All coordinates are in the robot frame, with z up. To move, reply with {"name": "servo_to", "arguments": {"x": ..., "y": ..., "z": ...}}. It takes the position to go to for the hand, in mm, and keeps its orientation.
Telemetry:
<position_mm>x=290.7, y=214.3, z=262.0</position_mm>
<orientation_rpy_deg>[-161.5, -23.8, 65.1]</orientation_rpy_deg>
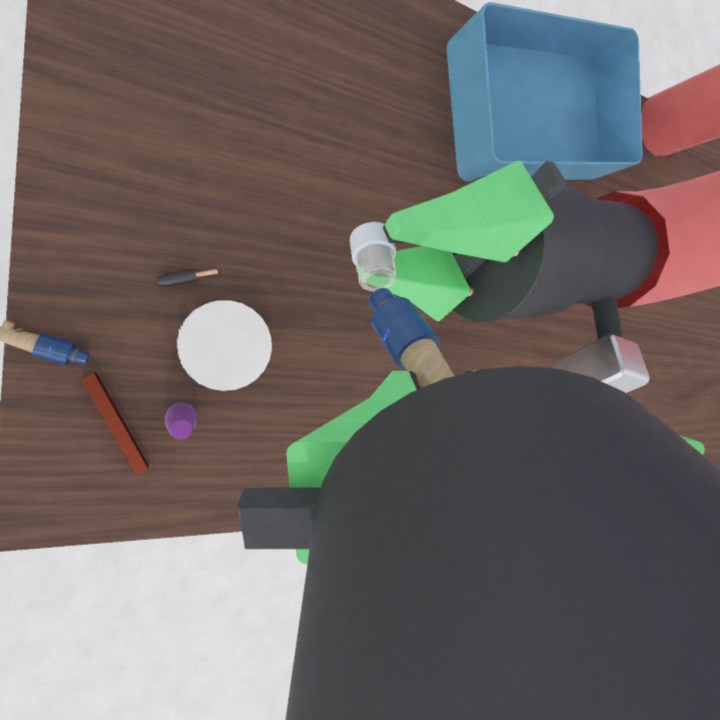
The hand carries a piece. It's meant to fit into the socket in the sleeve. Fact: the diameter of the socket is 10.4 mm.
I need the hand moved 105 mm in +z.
{"name": "servo_to", "arguments": {"x": 290.7, "y": 214.3, "z": 367.0}}
